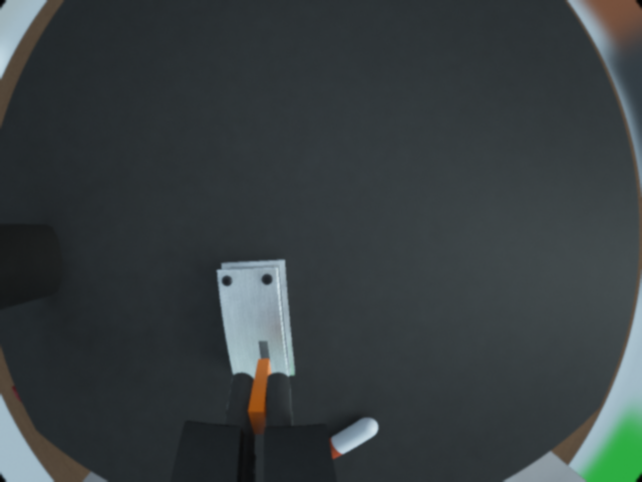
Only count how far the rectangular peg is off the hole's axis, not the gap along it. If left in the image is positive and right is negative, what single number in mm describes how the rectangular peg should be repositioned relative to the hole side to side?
+3 mm
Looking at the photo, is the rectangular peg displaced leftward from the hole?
No
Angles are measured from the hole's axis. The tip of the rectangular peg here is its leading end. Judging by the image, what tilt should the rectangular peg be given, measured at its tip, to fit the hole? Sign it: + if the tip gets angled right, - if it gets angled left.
4.7°
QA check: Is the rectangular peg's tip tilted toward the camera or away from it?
The tip is tilted 2.9° toward the camera.
